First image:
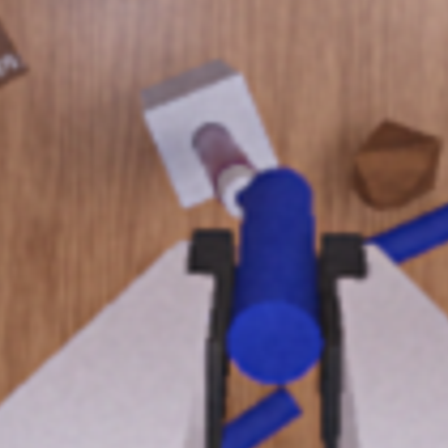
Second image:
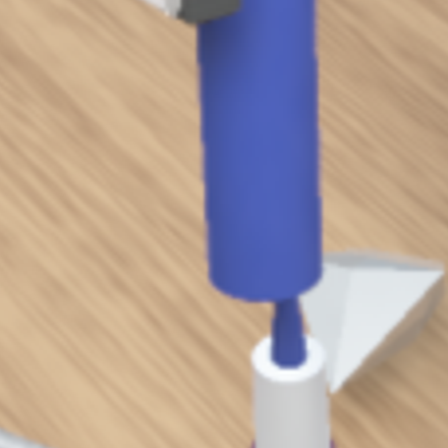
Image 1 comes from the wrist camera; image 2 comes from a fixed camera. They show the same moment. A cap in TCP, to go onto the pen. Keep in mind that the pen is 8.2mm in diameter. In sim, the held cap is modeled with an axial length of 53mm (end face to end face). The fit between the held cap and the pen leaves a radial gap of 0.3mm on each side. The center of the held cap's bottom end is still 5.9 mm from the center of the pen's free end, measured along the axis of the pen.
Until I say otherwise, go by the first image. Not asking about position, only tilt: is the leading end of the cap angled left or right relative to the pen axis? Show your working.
Leading end at (278, 198)
50 mm back along its center line: (274, 331)
If it were straight, that would be at (327, 263)
The difference has a component of 49.8 px left
At about 7.99 px/mm, that's 49.8 / 7.99 = 6.2 mm
Its back end leans asin(6.2 / 50) = 7° that way, so its leading end points right
Final answer: right
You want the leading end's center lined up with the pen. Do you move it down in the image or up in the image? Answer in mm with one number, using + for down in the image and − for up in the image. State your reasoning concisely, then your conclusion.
Leading end at (278, 198), pen at (250, 206)
Gap along the axis ≈ 5.9 mm
Pushed straight on, it lands at (273, 193)
Its miss has a component of 13.6 px up in the image
Scale that way ≈ 5.83 px/mm
Offset = 13.6 / 5.83 = 2.3 mm
Final answer: +2.3
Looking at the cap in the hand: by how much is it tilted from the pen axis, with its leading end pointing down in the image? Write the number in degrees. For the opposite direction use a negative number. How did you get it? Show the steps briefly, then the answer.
Leading end at (278, 198)
50 mm back along its center line: (274, 331)
If it were straight, that would be at (327, 263)
The difference has a component of 69.7 px down in the image
At about 7.74 px/mm, that's 69.7 / 7.74 = 9.0 mm
Its back end leans asin(9.0 / 50) = 10° that way, so its leading end points up in the image
Final answer: -10
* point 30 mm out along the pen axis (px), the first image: (271, 241)
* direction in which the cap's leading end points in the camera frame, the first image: [0.08, -0.36, 0.93]
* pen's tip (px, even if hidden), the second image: (286, 291)
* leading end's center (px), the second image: (265, 275)
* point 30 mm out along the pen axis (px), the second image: (276, 57)
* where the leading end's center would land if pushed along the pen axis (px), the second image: (267, 319)
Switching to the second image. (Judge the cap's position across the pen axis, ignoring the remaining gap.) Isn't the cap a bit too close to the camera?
Yes
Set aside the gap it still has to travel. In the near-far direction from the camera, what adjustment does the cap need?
Move it farther from the camera.
